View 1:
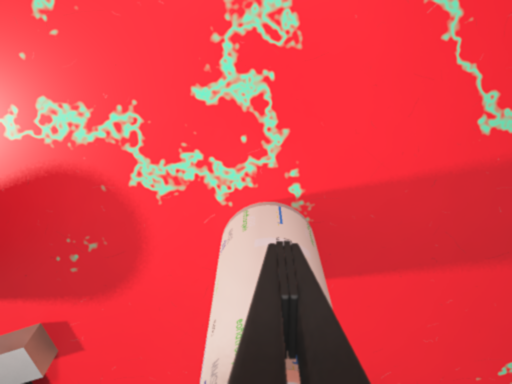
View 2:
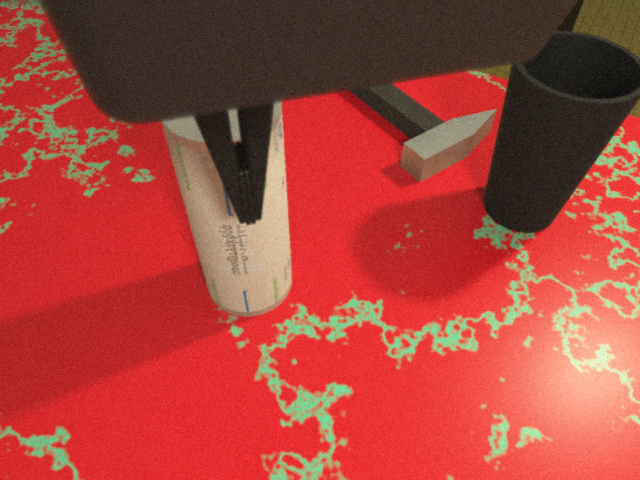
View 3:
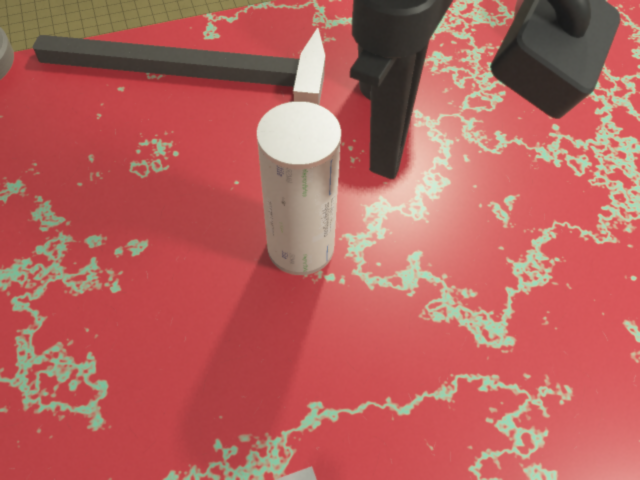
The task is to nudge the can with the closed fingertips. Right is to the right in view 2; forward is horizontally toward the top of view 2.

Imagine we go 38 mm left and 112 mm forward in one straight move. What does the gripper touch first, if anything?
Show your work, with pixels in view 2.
Path of the gripper's tip: (247, 209) to (193, 50)
Height above the table: 127 mm to 127 mm
After 25 mm, a finger hits the can at (232, 140).
Answer: The can
